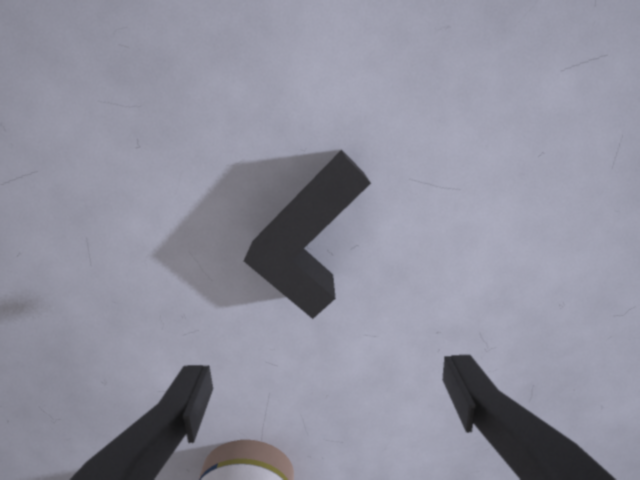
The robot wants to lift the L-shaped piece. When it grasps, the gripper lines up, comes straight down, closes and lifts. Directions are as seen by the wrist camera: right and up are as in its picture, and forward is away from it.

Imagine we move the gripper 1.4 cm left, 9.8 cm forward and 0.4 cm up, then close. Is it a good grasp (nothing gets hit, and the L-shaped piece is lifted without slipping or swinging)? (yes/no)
no

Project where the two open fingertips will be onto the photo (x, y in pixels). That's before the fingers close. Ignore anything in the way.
[236, 309] and [363, 304]

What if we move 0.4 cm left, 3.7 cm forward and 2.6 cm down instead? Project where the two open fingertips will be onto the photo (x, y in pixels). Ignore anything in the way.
[227, 406] and [403, 399]

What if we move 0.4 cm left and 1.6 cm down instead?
[198, 426] and [428, 417]

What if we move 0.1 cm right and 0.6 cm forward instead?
[219, 369] and [438, 361]

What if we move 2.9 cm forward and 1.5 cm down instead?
[232, 387] and [418, 380]
